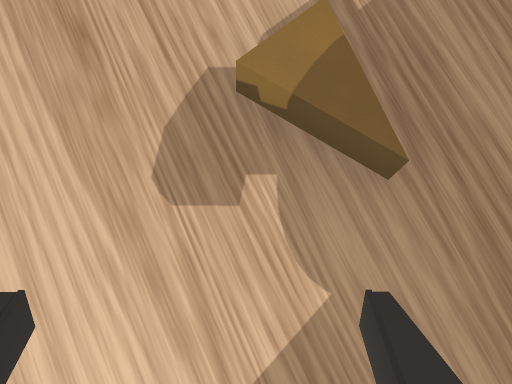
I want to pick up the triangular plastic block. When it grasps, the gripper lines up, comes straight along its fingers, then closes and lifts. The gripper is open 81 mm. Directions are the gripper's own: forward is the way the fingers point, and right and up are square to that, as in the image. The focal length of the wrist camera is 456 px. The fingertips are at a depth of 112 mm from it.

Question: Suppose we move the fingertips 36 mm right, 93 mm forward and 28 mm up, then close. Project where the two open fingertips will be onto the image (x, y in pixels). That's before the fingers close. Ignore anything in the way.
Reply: (204, 85) and (408, 88)

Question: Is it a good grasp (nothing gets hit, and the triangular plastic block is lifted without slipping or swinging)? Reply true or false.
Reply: true
